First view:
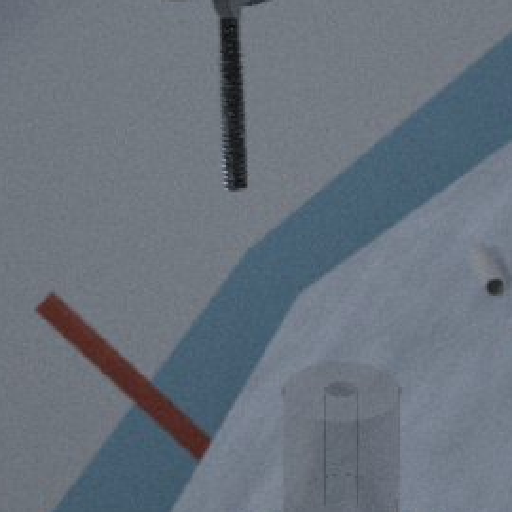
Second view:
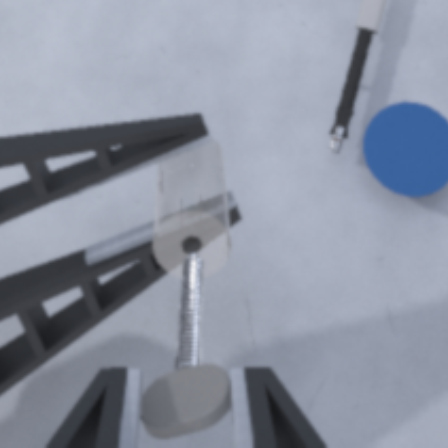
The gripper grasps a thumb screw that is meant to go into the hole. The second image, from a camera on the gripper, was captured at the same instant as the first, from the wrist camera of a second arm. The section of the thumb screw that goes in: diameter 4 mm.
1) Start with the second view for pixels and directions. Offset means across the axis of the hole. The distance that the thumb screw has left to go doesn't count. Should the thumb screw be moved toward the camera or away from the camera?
away from the camera

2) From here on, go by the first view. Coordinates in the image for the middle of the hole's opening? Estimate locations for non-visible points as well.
x=341, y=389

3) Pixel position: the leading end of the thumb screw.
x=235, y=188

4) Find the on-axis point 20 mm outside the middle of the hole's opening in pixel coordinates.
x=341, y=261

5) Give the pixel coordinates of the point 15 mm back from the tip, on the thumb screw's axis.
x=232, y=92

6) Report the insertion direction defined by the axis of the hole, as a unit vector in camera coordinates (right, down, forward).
[0.00, 0.99, 0.11]

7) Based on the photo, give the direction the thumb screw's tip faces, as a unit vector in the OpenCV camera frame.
[0.02, 0.99, 0.16]

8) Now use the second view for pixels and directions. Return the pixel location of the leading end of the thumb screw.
x=193, y=262

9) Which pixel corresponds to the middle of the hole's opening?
x=192, y=245

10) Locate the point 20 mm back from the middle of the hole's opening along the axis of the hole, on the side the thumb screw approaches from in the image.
x=192, y=306

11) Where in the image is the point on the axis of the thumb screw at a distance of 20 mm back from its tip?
x=188, y=342

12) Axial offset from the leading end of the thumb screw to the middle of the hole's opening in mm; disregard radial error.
29.6 mm

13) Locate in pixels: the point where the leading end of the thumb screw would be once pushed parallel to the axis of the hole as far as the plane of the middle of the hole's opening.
x=192, y=177

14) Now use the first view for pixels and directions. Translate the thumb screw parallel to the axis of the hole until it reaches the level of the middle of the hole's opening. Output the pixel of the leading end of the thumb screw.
x=239, y=370

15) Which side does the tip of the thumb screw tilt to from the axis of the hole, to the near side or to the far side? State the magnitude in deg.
2° to the far side

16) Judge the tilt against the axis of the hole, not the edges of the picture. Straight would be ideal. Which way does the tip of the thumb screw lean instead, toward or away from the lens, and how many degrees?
Away from the lens, 2°
